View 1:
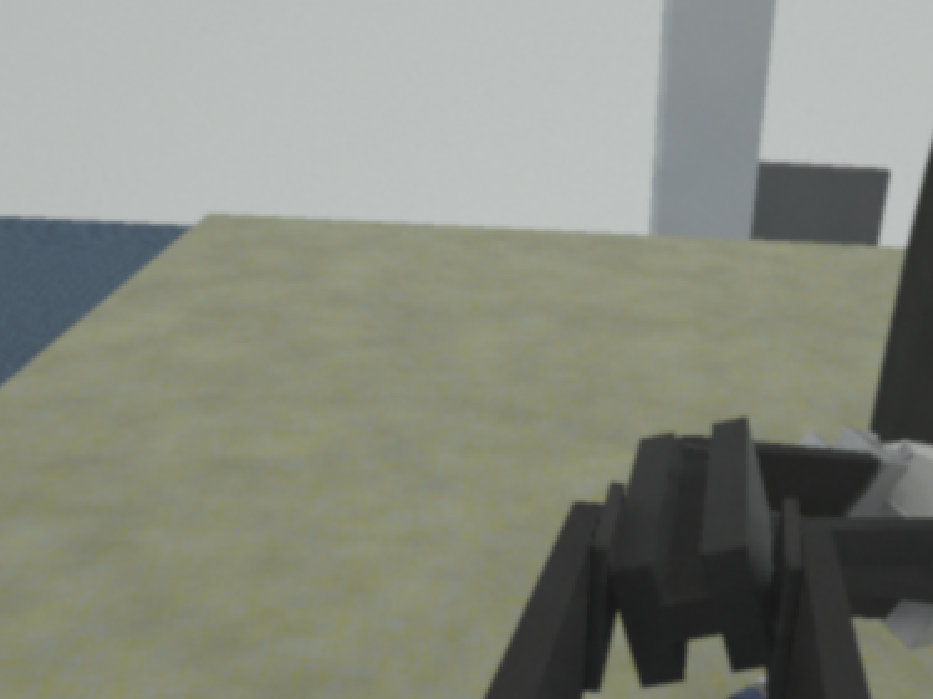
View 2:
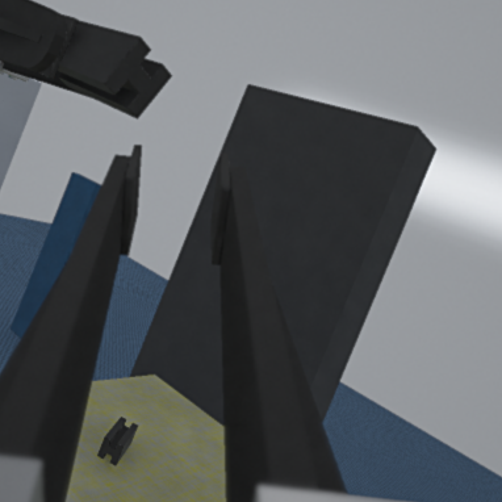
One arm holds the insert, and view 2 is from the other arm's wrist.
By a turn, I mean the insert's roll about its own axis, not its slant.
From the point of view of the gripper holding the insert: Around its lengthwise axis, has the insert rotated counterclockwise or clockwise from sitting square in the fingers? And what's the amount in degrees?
Counterclockwise, 18°

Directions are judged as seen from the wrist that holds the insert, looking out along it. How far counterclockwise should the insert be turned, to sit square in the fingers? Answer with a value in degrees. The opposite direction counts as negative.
-18

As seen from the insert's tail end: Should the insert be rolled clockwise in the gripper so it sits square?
Yes

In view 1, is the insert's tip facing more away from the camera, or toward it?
Away
